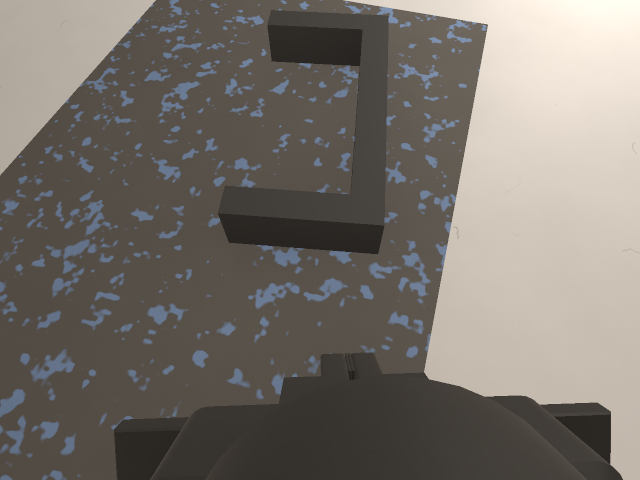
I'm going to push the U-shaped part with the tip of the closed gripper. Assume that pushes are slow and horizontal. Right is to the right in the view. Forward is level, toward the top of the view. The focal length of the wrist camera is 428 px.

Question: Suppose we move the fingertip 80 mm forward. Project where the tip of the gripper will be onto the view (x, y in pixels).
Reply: (342, 199)

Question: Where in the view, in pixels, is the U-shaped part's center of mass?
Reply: (341, 117)

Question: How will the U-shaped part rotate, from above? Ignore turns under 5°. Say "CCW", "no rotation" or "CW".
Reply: no rotation
